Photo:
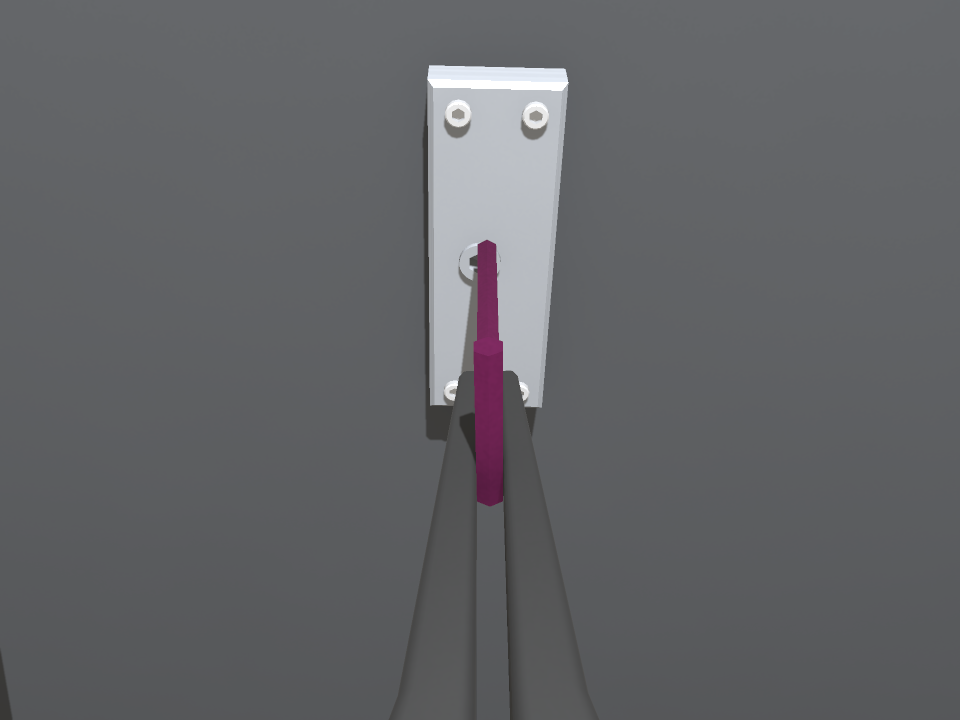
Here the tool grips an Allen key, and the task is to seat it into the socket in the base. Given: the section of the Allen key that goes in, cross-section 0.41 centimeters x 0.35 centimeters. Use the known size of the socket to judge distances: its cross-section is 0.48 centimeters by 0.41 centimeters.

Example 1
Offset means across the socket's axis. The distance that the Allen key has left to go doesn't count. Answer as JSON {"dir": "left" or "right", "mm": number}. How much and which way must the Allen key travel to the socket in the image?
{"dir": "left", "mm": 1.4}

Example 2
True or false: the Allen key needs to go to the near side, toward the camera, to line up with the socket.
False
